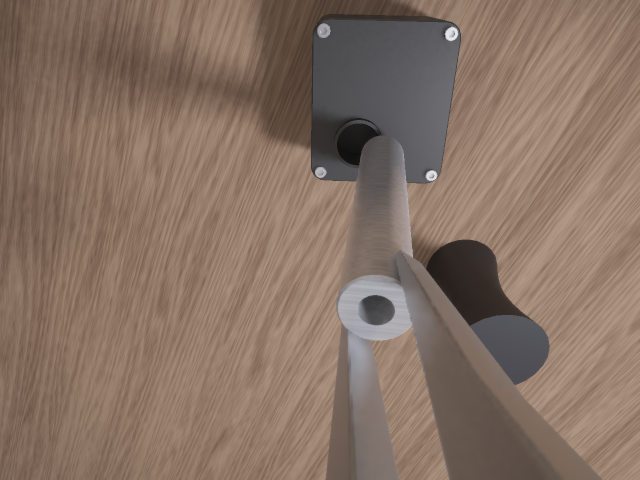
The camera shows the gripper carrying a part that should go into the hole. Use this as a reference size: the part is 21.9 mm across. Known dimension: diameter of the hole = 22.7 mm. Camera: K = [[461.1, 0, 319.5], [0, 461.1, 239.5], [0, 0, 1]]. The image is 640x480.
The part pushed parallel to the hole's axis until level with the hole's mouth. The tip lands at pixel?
(381, 152)
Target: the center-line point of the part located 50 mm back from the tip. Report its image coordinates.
(380, 193)
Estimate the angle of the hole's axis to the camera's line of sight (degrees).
17 degrees
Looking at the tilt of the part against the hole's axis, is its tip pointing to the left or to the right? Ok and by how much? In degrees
right, 6 degrees
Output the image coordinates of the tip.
(382, 156)
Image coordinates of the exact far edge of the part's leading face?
(386, 176)
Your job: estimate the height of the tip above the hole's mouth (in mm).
7.3 mm
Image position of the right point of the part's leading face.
(403, 151)
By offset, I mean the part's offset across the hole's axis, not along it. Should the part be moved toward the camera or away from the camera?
toward the camera
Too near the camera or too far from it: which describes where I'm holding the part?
Too far from it.
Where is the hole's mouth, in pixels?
(358, 144)
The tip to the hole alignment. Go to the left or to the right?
left
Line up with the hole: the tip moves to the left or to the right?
left
